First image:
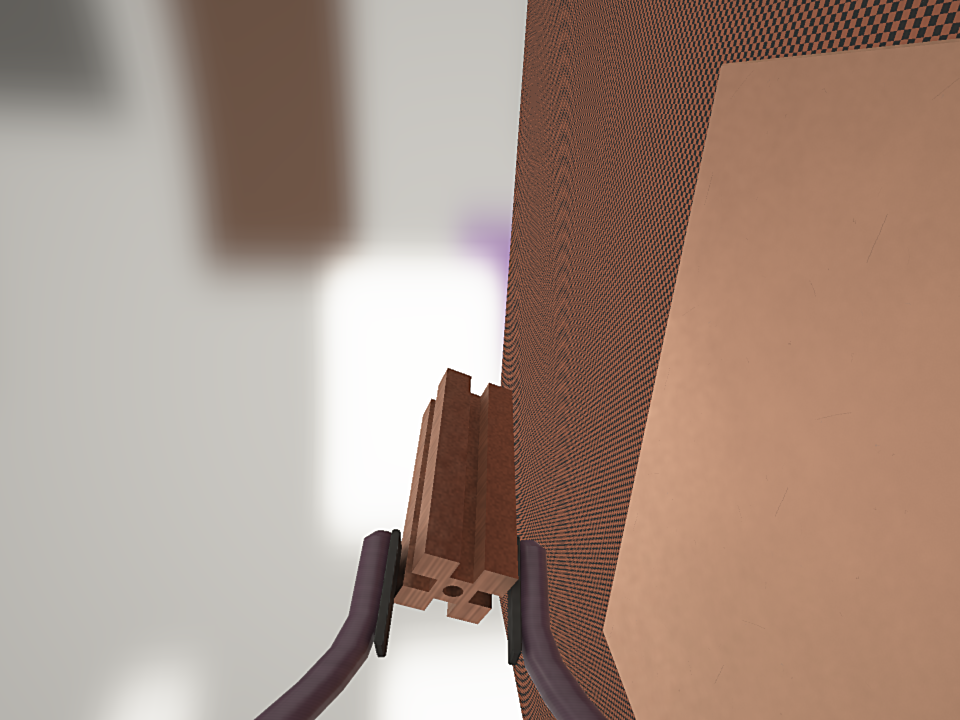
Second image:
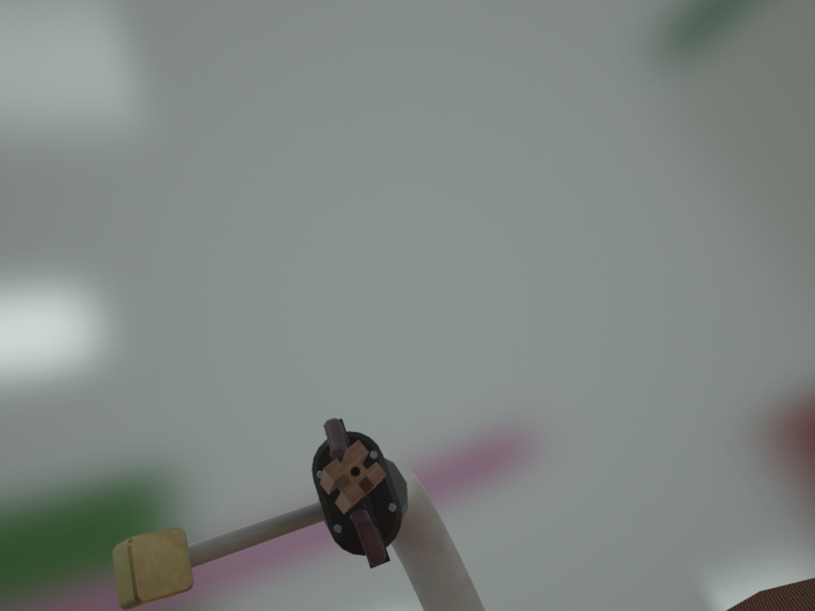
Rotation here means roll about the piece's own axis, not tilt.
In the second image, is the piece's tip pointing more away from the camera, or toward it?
toward

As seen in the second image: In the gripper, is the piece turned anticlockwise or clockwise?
anticlockwise
